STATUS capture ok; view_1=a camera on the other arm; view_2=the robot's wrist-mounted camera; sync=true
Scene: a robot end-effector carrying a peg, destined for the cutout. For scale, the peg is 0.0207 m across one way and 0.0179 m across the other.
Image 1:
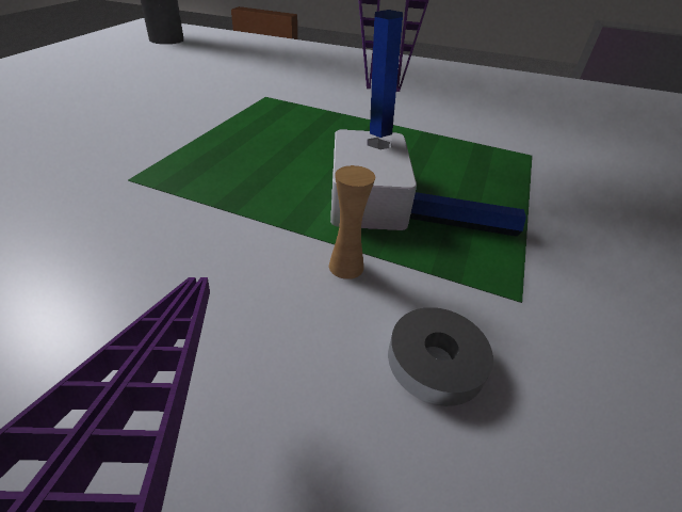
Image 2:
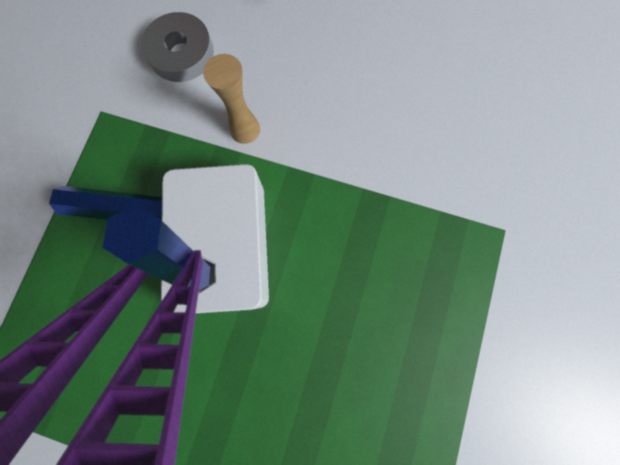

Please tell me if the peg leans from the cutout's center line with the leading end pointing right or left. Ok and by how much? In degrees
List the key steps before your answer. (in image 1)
Leading end at (381, 130)
50 mm back along its center line: (385, 65)
If it were straight, that would be at (390, 63)
The difference has a component of 4.5 px left
At about 1.41 px/mm, that's 4.5 / 1.41 = 3.2 mm
Its back end leans asin(3.2 / 50) = 4° that way, so its leading end points right
Final answer: Right, 4°
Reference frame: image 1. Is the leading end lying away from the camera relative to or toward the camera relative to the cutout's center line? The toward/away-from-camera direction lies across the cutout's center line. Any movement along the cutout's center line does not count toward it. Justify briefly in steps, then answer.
Image 1: leading end at (381, 130), cutout at (379, 143)
Image 2: leading end at (193, 275), cutout at (198, 273)
Let g be the gap along the axis, d the offset away from image 1's camera, and s the offset to the right in image 1
s ≈ -0.1 mm
In image 1 it looks 9.4 mm out along the axis: 0.91 g + 0.42 d = 9.4
In image 2 it looks 1.6 mm across the axis (down is positive): 0.99 d + 0.16 s = 1.6
Solving: g = 9.6 mm, d = 1.6 mm
Final answer: Away
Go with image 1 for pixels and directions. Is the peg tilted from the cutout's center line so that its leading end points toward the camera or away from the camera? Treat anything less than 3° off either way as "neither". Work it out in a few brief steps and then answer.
If it were straight, the peg would be seen about 67° from end-on
It's seen about 60° from end-on
Its back end leans 67 - 60 = 7° toward the camera, so its leading end points away from the camera
Final answer: Away
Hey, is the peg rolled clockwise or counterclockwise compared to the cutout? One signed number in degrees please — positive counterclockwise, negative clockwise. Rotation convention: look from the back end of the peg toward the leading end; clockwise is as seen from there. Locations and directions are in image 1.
-5
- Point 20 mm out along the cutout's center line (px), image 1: (382, 119)
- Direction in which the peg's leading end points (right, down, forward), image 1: [0.02, 0.68, 0.73]
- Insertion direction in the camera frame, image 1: [-0.06, 0.75, 0.66]
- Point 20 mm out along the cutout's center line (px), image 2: (187, 271)
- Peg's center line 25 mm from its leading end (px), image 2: (180, 266)
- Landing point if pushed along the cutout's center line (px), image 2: (198, 276)
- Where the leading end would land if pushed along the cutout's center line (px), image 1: (379, 142)
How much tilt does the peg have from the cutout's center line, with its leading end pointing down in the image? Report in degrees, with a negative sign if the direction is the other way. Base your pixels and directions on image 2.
+7
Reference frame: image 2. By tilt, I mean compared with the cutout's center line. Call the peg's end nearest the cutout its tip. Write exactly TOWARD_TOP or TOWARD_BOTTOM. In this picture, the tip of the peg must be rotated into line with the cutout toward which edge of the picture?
TOWARD_TOP
